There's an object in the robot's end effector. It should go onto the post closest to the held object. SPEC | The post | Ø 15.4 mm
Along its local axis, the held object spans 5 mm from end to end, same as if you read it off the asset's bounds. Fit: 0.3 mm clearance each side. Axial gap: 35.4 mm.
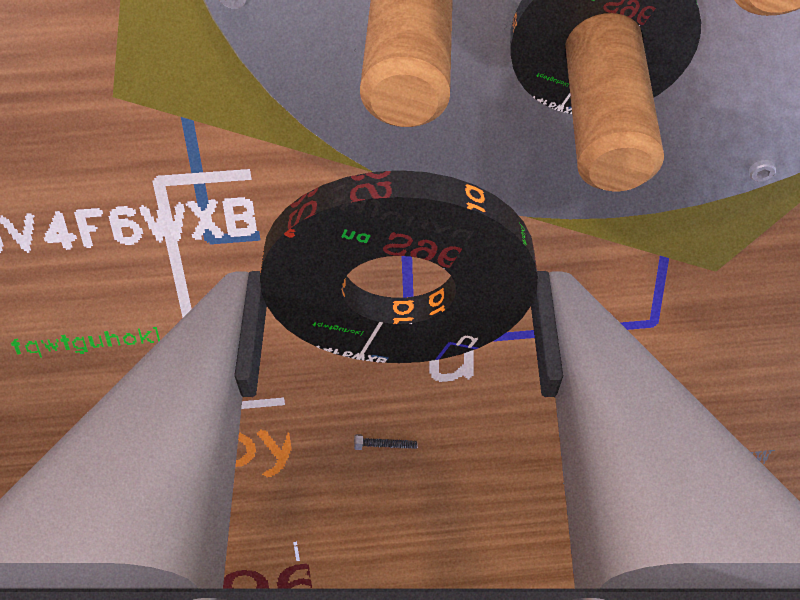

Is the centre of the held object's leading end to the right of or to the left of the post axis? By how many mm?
right, 0.9 mm
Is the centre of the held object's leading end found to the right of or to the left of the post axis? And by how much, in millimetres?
right, 0.9 mm
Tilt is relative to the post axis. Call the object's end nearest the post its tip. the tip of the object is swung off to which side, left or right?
left
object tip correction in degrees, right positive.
3
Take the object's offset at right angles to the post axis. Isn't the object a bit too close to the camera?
Yes
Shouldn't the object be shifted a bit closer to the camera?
No
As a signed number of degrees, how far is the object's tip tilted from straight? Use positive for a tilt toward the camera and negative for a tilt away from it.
-2°
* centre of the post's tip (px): [404, 101]
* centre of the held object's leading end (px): [398, 264]
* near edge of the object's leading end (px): [405, 168]
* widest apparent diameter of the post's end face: 68 px
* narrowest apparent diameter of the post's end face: 52 px
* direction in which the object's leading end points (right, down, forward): [0.00, -0.81, 0.59]
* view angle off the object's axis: 52°
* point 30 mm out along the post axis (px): [394, 240]
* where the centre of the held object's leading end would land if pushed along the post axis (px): [410, 95]
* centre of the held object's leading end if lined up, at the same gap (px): [392, 269]
